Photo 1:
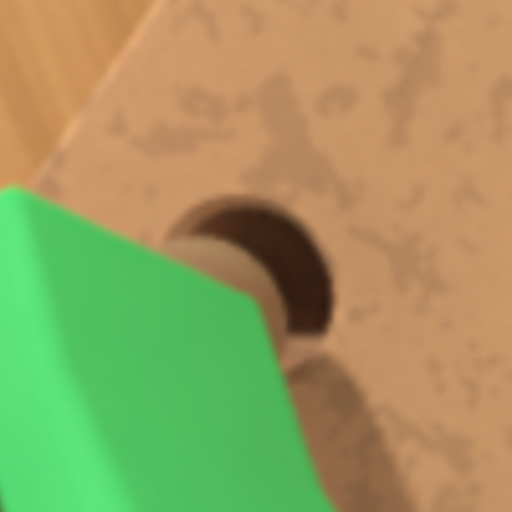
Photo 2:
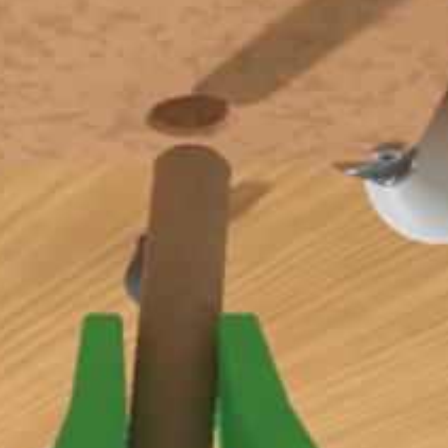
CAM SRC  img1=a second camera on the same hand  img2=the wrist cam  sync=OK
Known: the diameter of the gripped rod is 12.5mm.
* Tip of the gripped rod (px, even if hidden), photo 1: (209,318)
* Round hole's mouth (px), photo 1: (247,293)
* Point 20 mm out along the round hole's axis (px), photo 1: (137,368)
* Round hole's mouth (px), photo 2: (191,117)
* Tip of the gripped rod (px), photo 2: (192,157)
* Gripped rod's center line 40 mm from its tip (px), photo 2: (173,398)
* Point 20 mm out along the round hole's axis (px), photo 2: (196,230)
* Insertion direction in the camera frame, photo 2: [0.00, -0.90, 0.43]
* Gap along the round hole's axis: 7 mm
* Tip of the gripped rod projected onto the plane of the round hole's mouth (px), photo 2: (191,117)
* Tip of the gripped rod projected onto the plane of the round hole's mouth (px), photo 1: (246,292)
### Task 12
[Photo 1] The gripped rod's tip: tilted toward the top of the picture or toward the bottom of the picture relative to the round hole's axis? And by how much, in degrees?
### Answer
Down, 4°
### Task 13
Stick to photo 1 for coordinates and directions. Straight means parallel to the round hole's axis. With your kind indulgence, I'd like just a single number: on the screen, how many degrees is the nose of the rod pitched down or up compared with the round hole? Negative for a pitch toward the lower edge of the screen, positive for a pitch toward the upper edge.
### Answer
-4°
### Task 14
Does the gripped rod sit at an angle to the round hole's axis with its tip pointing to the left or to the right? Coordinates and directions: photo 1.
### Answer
Left
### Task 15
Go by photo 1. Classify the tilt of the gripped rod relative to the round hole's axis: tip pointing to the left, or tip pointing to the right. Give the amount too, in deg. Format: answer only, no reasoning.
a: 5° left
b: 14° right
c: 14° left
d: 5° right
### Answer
a
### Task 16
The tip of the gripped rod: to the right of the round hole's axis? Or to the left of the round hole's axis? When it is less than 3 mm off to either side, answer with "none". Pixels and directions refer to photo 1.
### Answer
none
